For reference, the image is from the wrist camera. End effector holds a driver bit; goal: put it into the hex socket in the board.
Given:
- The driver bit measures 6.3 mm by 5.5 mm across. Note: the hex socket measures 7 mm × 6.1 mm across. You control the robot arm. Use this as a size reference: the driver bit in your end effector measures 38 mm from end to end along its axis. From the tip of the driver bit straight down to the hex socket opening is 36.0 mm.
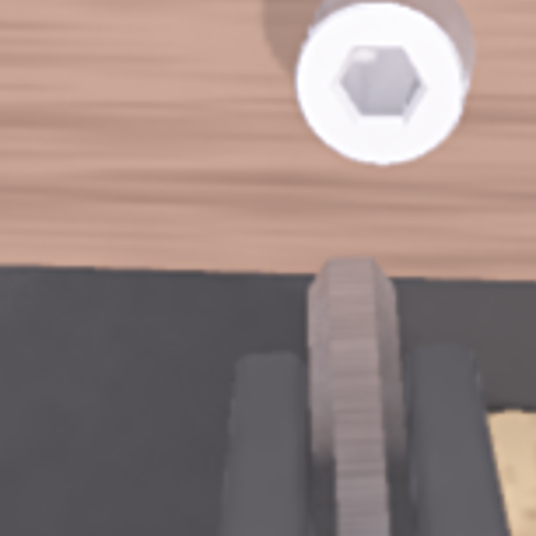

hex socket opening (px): (378, 87)
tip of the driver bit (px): (350, 286)
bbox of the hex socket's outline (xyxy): [340, 52, 417, 120]
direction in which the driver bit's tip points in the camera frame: [-0.02, -0.64, 0.77]
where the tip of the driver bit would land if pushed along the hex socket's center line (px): (409, 92)
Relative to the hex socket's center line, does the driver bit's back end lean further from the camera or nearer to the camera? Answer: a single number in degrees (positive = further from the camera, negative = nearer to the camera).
4
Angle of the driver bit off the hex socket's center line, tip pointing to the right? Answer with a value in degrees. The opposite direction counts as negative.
-11
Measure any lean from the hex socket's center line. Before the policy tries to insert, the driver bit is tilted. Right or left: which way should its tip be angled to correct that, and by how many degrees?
Right, 11 degrees
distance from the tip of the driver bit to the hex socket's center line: 2.7 mm
